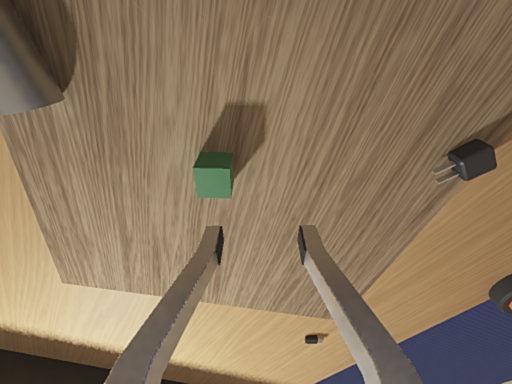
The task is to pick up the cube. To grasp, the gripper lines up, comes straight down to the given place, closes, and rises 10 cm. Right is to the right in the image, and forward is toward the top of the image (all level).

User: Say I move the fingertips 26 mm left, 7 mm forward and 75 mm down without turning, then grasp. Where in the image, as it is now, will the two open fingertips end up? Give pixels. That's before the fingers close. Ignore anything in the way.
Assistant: (204, 167) and (258, 166)

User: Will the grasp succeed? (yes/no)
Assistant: no

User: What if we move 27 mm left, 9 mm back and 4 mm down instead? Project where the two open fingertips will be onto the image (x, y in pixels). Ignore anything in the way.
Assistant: (186, 238) and (257, 237)

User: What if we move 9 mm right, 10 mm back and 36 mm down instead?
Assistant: (240, 209) and (301, 209)

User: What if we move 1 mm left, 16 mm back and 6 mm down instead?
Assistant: (224, 243) and (292, 242)

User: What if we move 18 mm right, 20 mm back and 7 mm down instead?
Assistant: (251, 246) and (318, 245)
